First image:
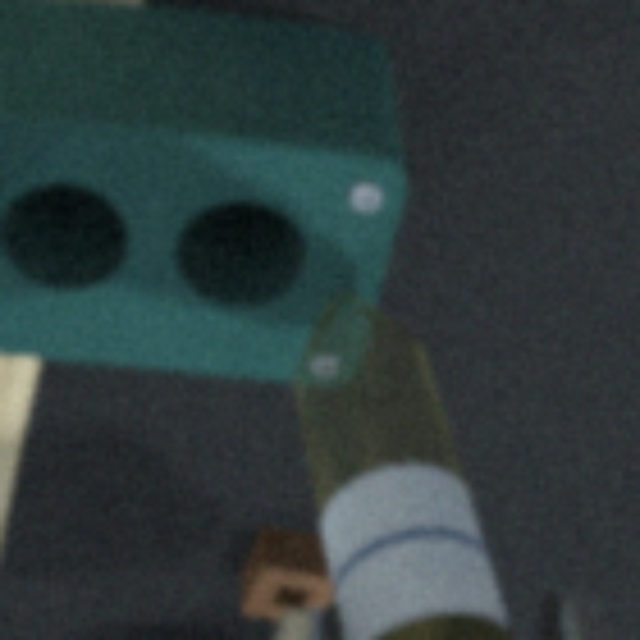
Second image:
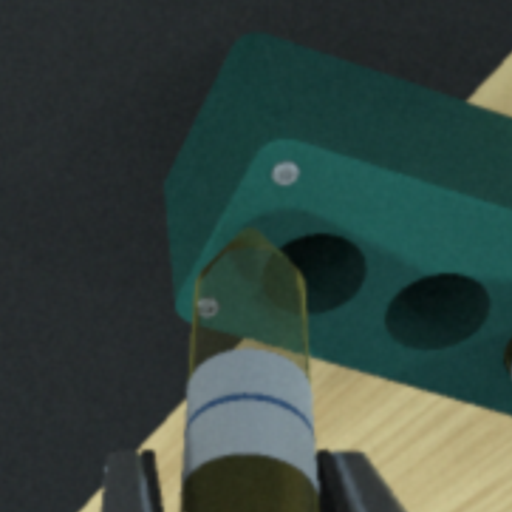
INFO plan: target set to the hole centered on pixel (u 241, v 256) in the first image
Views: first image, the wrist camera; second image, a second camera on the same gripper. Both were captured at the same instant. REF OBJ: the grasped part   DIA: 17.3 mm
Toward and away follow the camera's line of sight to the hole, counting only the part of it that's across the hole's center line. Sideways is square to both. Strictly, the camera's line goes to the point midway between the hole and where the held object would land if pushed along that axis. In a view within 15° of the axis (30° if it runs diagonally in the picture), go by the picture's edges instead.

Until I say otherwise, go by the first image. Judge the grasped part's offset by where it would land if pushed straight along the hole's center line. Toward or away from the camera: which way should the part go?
Toward the camera
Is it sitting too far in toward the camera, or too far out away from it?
Too far out away from it
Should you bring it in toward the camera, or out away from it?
In toward the camera
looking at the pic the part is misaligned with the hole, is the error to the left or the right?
to the right
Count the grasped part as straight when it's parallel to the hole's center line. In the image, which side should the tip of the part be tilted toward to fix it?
Right
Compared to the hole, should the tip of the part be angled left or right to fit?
Right.
